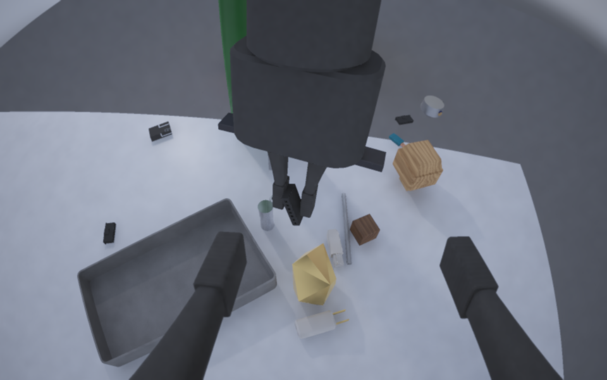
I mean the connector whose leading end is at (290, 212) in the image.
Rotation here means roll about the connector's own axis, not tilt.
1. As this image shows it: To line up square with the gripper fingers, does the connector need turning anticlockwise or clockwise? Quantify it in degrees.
21° clockwise
